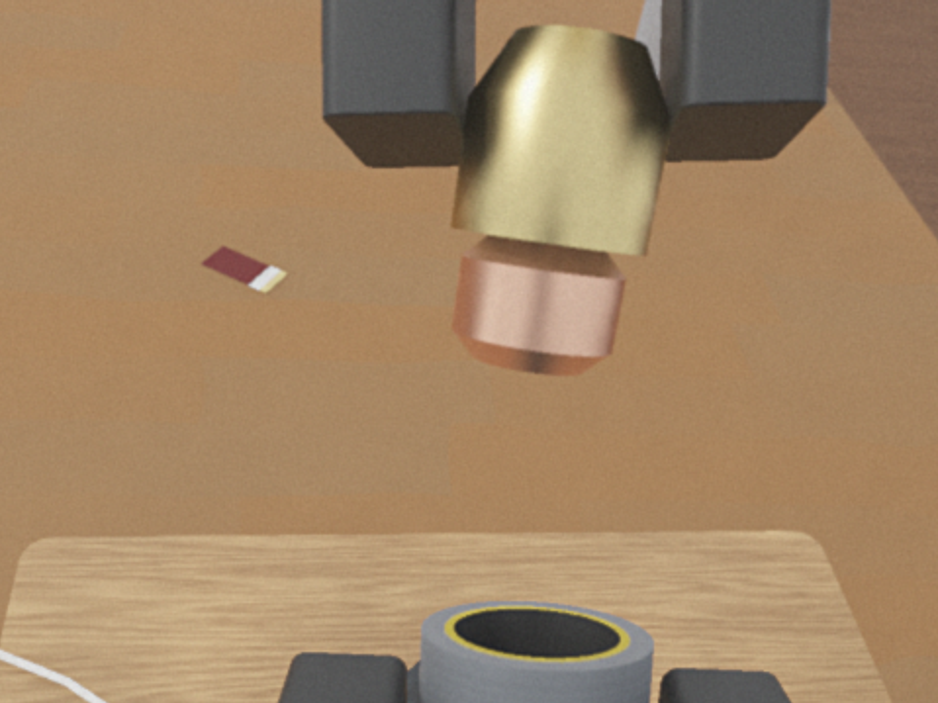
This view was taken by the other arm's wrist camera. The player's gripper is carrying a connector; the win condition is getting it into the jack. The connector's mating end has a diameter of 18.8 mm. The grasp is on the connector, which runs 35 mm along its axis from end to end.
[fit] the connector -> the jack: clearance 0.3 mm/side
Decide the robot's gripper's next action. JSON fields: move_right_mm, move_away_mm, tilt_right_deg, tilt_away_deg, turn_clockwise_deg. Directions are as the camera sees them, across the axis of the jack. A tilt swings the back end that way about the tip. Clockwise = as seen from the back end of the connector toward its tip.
{"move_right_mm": 2.7, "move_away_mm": -3.2, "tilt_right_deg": -7, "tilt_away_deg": 8, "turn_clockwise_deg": 0}
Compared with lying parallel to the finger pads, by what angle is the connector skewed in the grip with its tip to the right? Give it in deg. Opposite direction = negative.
-9
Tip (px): (527, 363)
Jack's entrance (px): (536, 631)
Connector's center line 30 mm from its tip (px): (572, 90)
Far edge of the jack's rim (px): (536, 609)
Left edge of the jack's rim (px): (453, 625)
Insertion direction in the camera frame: [-0.04, 0.99, 0.12]
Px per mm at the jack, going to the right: 8.6
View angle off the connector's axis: 82°
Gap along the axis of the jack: 31.1 mm
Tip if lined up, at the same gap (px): (550, 364)
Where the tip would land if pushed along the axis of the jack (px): (514, 622)
